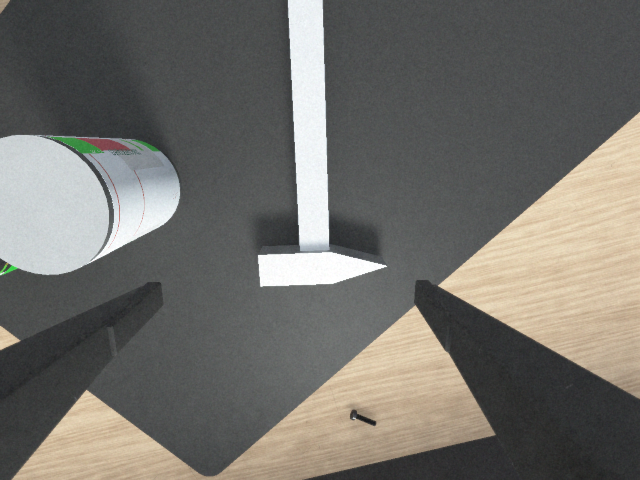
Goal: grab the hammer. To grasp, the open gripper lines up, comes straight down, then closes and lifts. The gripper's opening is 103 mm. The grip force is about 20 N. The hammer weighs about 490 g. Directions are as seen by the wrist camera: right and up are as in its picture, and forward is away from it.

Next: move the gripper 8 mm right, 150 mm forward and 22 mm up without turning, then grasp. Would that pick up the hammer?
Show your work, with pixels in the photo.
Open fingertips: (251, 239) and (376, 239)
Their height above the table: 12 mm
Way in: clear.
The fingers overlap it by 8 mm from their tips.
Width at the pads: 23 mm
Once gripped, the pads press on it head-on.
Weight: about 490 g
Center of mass: (310, 250), 10 mm horizontally from the middle of where it's gripped
The pads can hold that.
Answer: Yes.

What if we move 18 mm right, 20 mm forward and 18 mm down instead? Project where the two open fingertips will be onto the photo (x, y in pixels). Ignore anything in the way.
(220, 325) and (441, 323)

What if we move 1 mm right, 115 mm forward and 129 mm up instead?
(232, 92) and (374, 92)

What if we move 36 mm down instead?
(162, 381) and (414, 378)

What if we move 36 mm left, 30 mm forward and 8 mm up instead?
(115, 268) and (325, 266)
